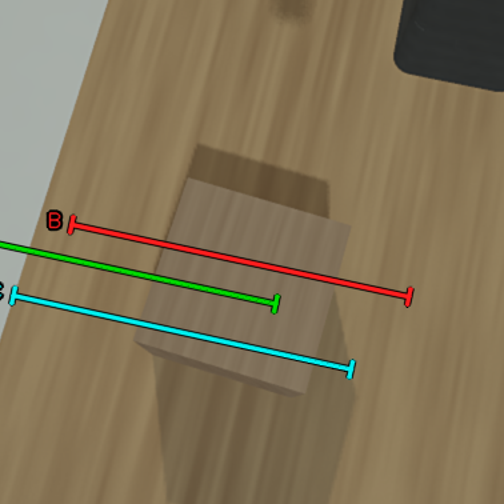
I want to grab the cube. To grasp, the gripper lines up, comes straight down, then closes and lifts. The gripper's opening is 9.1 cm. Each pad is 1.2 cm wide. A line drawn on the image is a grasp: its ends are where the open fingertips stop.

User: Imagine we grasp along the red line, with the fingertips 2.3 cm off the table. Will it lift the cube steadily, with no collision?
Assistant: Yes.
